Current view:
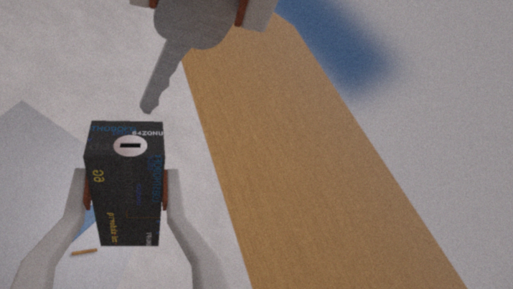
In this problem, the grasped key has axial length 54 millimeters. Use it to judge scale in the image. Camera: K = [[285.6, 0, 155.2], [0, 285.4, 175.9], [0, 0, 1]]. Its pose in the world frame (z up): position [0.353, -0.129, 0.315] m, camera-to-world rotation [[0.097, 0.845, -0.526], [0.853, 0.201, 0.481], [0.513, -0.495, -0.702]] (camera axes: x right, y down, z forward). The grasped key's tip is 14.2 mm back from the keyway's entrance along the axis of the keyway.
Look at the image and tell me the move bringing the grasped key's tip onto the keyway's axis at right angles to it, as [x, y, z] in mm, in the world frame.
[2.5, -6.5, -2.8]
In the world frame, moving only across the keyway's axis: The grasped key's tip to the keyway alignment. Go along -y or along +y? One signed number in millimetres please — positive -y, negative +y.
6
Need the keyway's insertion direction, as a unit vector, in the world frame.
[0.21, 0.46, -0.86]
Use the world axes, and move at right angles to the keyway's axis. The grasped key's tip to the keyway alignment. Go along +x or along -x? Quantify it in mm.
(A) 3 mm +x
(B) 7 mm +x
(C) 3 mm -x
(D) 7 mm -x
A
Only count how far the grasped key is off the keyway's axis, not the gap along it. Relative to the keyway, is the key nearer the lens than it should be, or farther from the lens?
Farther
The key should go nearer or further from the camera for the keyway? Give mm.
Nearer, 3 mm.
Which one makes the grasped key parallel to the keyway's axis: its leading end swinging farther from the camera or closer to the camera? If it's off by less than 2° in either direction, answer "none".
Closer
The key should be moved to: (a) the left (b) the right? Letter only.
a
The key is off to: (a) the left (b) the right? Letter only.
b
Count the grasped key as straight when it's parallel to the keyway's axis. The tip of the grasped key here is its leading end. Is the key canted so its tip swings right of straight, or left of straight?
Left
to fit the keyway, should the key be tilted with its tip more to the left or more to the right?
right
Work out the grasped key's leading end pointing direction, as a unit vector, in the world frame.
[-0.14, 0.22, -0.96]
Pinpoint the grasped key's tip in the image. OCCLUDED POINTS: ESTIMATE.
(147, 111)
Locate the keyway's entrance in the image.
(130, 145)
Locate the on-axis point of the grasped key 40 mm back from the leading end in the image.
(191, 20)
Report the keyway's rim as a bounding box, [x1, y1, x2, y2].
[119, 142, 140, 147]
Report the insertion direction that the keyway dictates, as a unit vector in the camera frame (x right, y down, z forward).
[-0.03, 0.70, 0.71]
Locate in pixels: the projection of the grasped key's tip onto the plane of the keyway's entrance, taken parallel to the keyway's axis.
(146, 140)
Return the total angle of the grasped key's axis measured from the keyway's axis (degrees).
25°
